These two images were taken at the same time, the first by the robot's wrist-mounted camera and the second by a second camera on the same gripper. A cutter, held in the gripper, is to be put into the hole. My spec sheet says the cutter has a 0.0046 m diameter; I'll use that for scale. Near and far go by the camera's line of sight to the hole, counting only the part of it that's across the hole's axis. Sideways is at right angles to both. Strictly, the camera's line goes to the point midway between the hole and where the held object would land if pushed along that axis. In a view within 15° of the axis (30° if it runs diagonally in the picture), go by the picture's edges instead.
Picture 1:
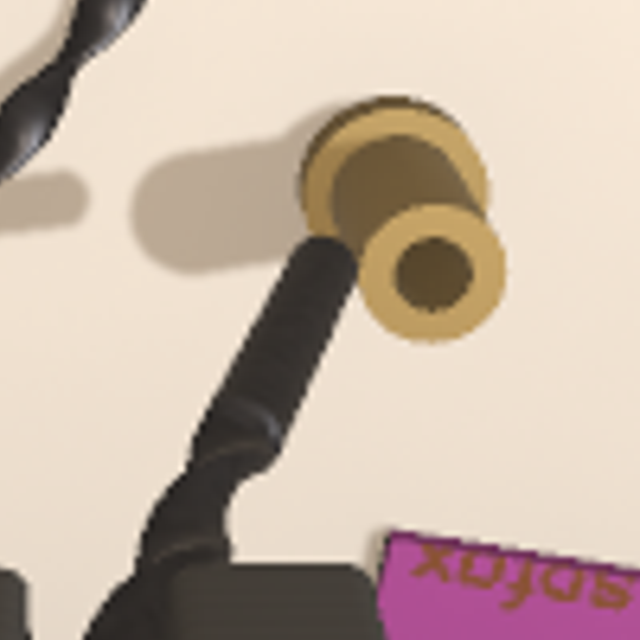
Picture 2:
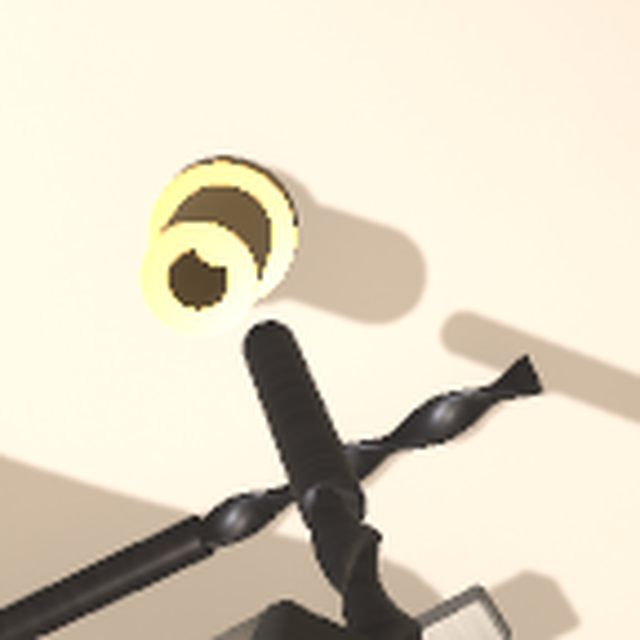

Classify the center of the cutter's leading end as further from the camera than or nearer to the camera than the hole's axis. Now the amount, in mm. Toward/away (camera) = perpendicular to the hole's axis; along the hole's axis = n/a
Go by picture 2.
2 mm further

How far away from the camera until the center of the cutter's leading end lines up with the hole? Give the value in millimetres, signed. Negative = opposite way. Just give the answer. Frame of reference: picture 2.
-2

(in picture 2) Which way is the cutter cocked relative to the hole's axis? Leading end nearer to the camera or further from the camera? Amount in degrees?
1.2° nearer

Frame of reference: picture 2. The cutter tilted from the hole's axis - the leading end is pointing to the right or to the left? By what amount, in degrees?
15.0° left

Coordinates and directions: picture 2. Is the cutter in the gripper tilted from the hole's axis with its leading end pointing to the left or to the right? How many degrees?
15.0° left

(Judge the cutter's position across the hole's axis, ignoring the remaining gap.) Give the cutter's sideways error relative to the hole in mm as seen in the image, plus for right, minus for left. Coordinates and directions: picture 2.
+8 mm

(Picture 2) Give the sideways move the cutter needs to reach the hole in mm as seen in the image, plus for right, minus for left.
-8 mm
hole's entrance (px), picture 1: [433, 275]
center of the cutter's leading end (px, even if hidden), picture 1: [324, 265]
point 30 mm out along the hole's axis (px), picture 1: [520, 456]
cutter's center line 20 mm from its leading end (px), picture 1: [271, 374]
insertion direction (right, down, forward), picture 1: [0.03, -0.29, 0.96]
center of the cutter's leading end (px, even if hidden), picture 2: [268, 344]
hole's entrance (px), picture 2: [198, 279]
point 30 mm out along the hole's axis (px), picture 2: [143, 383]
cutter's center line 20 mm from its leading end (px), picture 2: [309, 447]
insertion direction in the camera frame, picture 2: [0.03, -0.29, 0.96]
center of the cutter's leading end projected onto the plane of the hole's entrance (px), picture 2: [270, 335]
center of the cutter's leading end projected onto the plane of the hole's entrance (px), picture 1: [320, 253]

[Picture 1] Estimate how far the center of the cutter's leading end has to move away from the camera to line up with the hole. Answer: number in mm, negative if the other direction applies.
4

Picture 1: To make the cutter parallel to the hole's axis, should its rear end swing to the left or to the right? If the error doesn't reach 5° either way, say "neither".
right

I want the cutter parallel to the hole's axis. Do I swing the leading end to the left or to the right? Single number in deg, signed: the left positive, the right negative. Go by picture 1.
13.8
